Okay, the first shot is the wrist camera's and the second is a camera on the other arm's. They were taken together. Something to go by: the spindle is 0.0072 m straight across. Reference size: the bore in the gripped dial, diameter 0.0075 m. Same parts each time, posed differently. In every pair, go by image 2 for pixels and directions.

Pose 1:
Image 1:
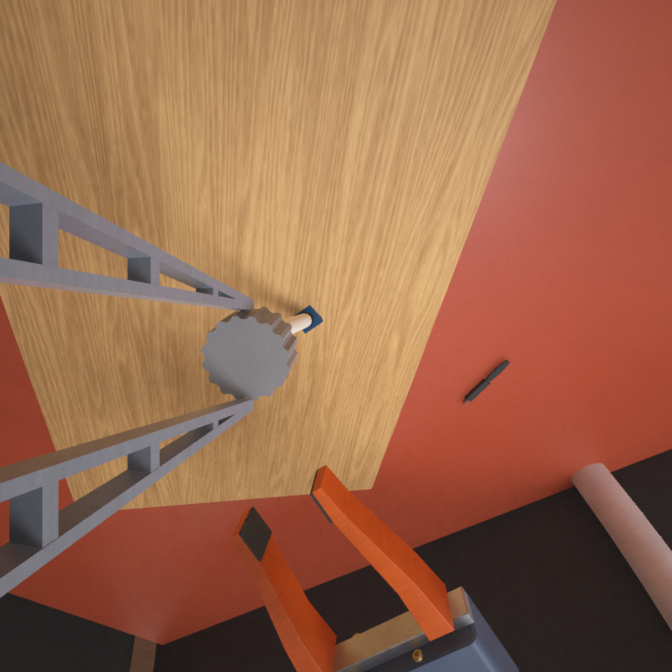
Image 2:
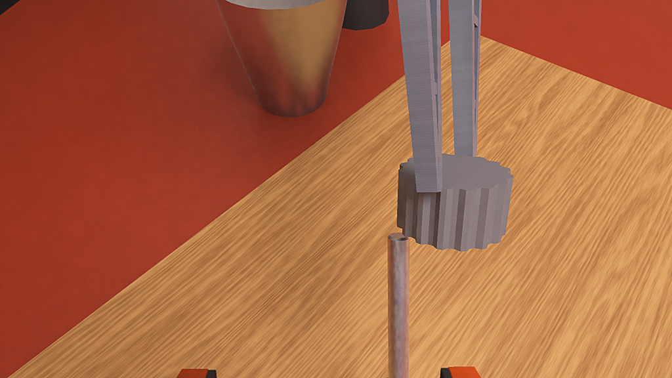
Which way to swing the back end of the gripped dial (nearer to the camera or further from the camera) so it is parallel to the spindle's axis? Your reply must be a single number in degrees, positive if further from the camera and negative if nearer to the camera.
9

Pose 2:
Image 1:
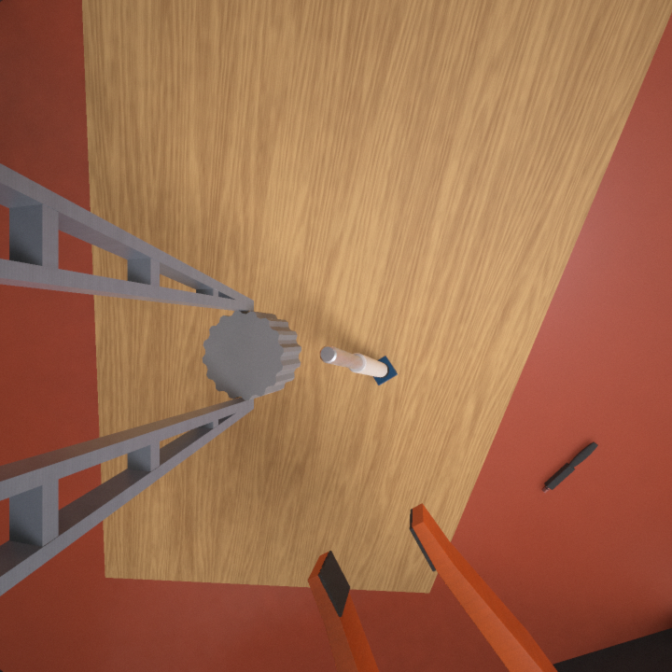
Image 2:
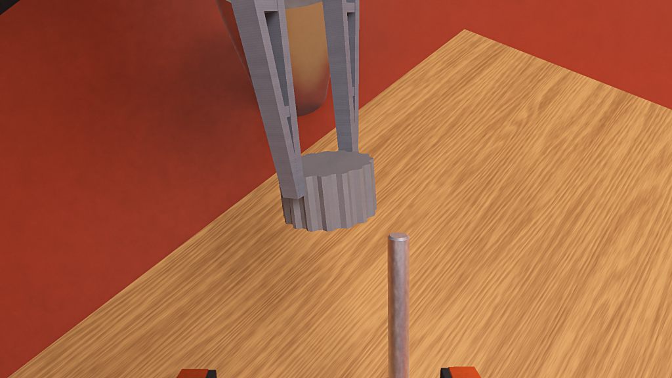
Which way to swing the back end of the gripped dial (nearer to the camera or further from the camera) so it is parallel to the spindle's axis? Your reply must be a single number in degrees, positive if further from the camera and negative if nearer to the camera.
6

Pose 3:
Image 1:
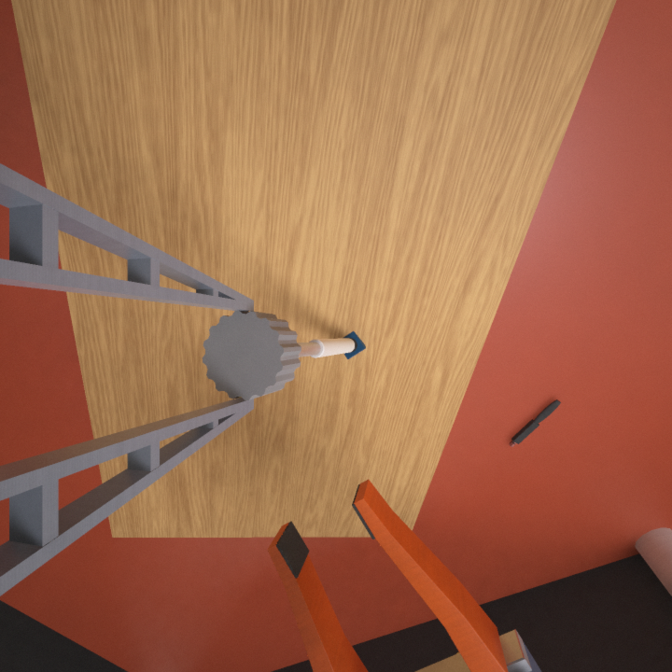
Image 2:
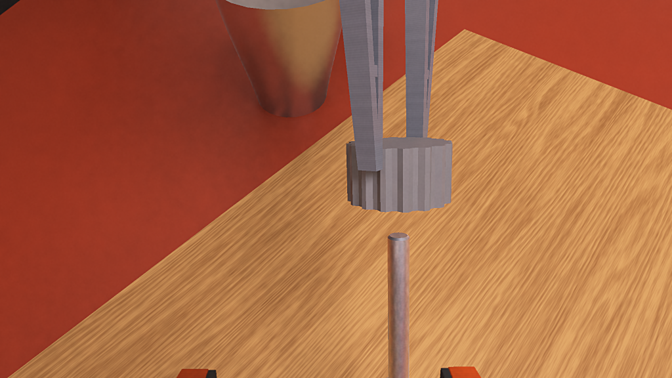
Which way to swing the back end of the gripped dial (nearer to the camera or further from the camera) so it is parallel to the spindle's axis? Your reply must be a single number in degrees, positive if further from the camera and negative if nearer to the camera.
0

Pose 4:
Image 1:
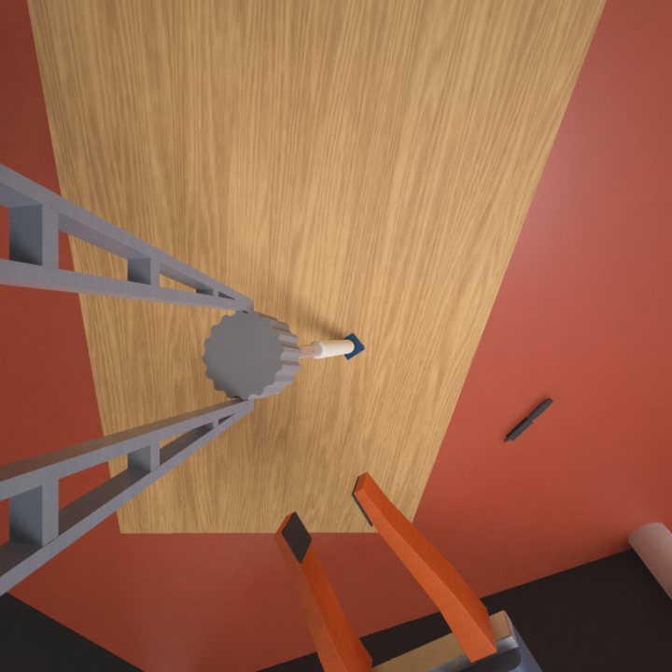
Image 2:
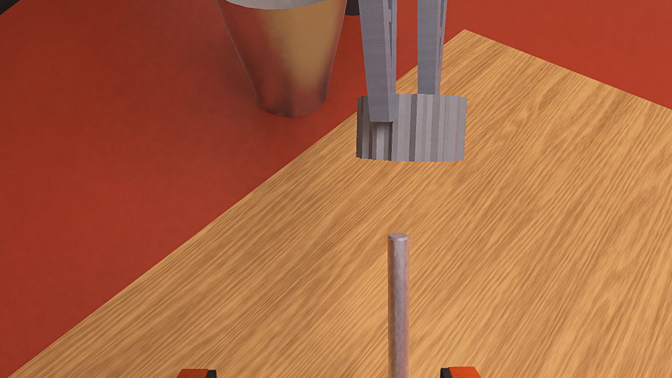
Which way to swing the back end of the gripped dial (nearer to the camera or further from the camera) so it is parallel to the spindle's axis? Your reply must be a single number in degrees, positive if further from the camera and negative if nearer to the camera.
-5
